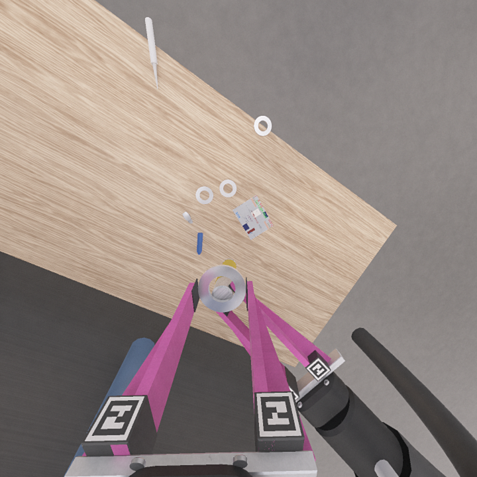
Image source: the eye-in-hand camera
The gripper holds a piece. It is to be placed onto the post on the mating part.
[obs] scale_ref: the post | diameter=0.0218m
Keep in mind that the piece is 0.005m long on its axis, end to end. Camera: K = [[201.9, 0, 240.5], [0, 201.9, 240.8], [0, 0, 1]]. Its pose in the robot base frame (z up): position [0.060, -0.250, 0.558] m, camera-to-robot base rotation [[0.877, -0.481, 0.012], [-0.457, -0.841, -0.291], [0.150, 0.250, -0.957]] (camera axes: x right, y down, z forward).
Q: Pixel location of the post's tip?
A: (222, 296)
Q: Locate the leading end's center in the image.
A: (222, 287)
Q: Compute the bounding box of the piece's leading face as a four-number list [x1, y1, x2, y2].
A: [199, 264, 245, 309]
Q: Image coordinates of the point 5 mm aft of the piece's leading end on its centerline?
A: (221, 289)
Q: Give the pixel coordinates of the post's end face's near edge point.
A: (224, 288)
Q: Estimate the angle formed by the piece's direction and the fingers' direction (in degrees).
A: 12 degrees
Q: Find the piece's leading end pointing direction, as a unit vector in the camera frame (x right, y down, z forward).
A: [0.01, -0.12, 0.99]
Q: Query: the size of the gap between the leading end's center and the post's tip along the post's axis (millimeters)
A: 4.1 mm
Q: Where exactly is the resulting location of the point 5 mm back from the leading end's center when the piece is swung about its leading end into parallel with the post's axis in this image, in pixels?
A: (221, 289)
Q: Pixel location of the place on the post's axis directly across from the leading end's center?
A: (221, 298)
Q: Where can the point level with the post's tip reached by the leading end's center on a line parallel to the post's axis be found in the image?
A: (222, 286)
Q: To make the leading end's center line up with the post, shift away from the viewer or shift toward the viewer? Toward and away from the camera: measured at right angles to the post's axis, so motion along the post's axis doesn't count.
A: Away
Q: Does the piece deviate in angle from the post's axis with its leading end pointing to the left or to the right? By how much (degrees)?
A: 0 degrees
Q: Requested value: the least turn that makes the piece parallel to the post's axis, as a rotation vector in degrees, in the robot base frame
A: [1, 0, 0]
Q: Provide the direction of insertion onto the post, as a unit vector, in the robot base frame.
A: [0.08, -0.18, -0.98]
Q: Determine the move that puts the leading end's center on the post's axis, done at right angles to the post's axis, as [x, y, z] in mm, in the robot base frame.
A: [-6.0, -9.2, 1.2]
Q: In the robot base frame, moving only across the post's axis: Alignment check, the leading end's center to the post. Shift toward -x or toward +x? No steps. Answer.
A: -x
